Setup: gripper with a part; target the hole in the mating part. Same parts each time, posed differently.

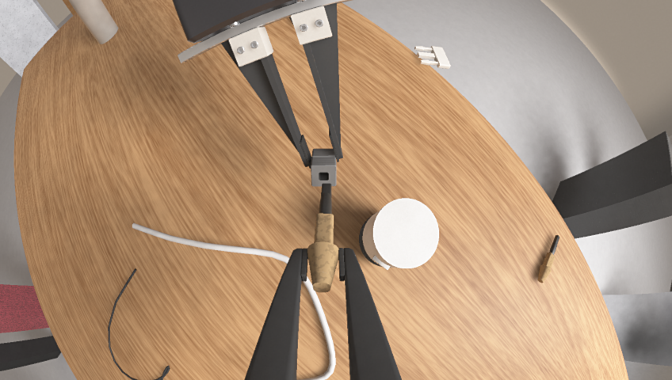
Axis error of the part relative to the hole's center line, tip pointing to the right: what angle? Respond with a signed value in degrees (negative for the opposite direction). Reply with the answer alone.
2
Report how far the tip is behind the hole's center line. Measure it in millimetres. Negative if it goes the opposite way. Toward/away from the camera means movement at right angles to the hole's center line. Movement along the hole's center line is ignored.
0.8
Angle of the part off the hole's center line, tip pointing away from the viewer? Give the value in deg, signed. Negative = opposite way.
-2
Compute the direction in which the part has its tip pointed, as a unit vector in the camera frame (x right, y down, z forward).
[0.01, -0.62, 0.78]

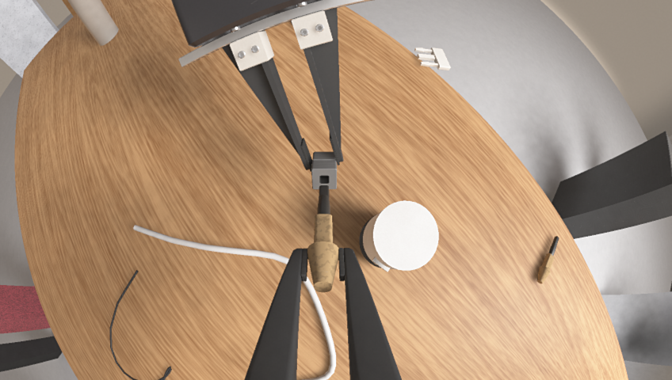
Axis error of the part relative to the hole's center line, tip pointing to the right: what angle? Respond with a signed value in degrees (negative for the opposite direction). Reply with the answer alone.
0
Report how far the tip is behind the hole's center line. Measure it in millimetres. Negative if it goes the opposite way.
0.0
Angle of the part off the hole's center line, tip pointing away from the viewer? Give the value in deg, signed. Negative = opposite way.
0
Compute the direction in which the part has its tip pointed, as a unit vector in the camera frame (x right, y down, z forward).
[-0.03, -0.60, 0.80]

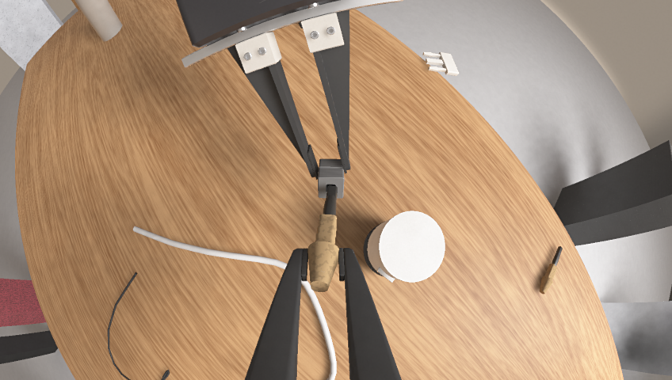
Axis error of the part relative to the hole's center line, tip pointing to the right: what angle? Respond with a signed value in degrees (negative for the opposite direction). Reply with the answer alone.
5
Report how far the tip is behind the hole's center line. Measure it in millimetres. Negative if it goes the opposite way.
-1.2
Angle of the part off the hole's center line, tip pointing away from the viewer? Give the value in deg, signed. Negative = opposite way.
0
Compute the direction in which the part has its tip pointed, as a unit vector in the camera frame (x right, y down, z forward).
[0.07, -0.59, 0.81]

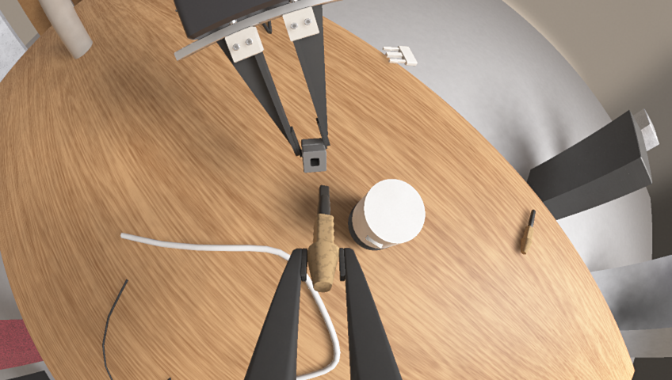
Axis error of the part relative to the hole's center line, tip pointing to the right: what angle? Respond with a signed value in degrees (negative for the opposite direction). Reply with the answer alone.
8
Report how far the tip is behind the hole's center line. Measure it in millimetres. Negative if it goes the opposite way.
5.5
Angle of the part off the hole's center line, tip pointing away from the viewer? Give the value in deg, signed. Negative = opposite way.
-1
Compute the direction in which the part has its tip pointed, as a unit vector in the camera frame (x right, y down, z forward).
[-0.03, -0.60, 0.80]

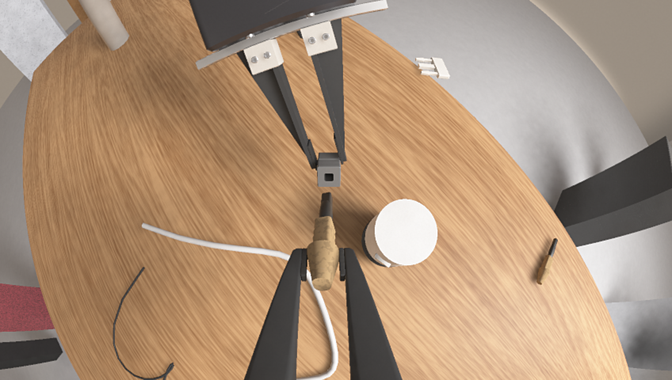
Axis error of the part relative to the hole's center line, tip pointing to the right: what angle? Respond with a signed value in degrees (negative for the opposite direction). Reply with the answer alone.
1
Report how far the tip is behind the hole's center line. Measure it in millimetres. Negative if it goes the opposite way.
1.1
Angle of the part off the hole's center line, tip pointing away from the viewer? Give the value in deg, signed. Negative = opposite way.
3
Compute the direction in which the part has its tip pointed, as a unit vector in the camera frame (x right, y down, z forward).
[0.01, -0.51, 0.86]

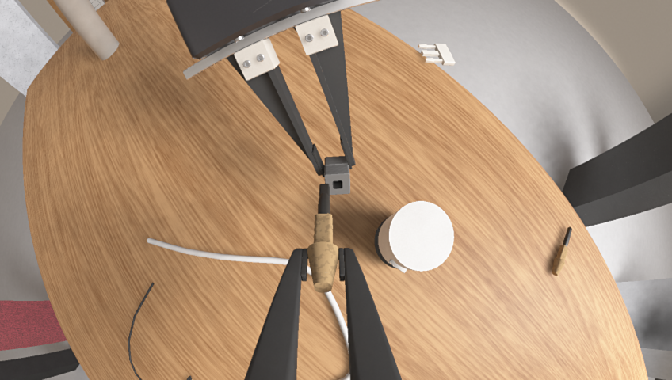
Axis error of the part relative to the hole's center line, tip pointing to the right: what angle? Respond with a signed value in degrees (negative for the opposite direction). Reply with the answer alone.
0
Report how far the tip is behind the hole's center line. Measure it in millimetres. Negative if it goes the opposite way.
-3.7
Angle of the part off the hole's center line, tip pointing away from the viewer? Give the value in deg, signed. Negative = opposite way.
-2
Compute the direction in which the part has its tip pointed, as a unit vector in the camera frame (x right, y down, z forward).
[-0.02, -0.62, 0.79]

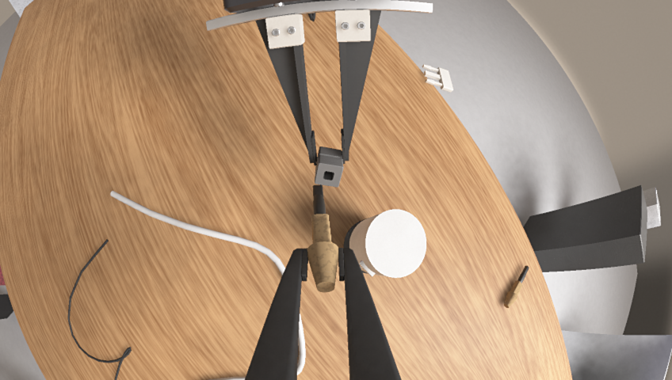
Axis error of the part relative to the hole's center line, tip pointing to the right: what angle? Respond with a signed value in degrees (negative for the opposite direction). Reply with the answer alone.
-4
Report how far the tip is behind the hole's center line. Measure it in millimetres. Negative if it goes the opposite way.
2.8
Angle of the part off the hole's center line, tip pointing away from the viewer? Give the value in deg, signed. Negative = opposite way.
0
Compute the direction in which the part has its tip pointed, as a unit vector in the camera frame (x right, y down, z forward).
[-0.10, -0.60, 0.79]

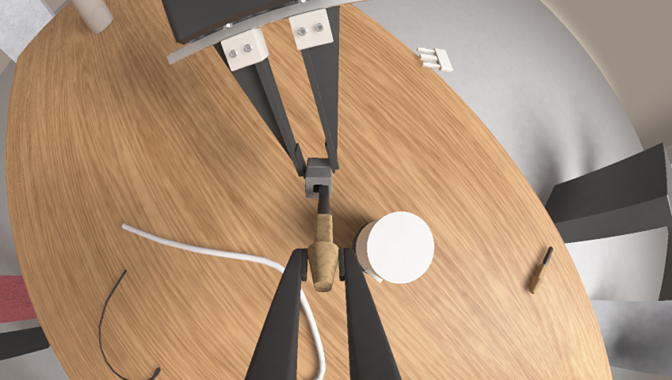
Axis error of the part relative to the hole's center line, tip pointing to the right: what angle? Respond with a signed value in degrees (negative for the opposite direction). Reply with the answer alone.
0
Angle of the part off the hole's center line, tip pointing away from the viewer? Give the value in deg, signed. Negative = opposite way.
2
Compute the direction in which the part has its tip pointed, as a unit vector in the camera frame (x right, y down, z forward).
[-0.03, -0.60, 0.80]
